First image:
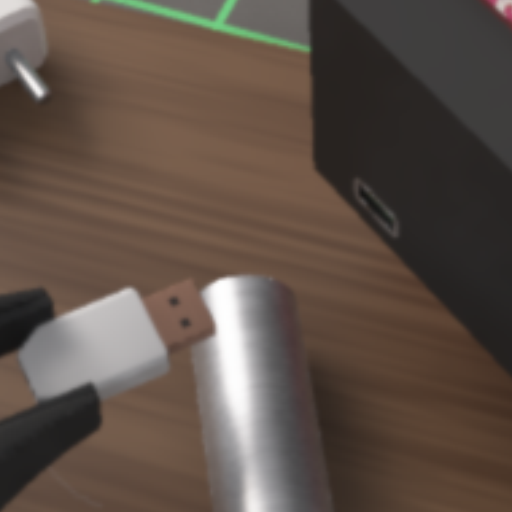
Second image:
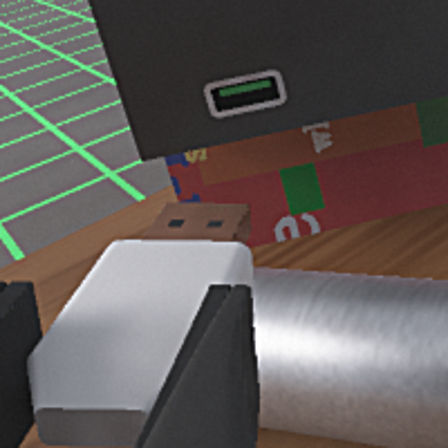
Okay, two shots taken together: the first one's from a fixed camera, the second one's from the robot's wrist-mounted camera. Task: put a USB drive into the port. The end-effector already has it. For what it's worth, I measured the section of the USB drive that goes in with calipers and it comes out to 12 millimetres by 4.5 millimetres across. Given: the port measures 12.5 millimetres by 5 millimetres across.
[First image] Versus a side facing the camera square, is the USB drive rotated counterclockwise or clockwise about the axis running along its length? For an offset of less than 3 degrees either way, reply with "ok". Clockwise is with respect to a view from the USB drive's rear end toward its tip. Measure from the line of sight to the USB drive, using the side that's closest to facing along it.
Counterclockwise
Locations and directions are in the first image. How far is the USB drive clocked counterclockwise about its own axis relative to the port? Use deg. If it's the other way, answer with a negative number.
-10
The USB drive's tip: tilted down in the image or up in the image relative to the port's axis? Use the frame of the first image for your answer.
Down
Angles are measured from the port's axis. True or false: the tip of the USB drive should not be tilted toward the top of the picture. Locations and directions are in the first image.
False
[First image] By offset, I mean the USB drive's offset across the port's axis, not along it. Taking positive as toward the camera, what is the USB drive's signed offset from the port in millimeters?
-3.0 mm
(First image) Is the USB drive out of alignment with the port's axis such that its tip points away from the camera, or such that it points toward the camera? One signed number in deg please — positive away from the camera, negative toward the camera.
-4
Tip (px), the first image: (204, 306)
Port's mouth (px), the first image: (376, 207)
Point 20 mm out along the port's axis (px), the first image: (298, 253)
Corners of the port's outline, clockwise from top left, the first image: (358, 181), (394, 219), (394, 233), (358, 196)
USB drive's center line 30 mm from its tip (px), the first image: (69, 363)
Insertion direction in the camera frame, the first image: [0.82, -0.48, 0.32]
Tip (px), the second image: (209, 216)
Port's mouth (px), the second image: (245, 93)
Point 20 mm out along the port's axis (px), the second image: (235, 136)
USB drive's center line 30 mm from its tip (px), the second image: (129, 362)
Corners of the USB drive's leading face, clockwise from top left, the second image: (165, 201), (250, 202), (252, 230), (168, 229)
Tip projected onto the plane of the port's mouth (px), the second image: (238, 107)
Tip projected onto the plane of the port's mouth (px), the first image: (370, 208)
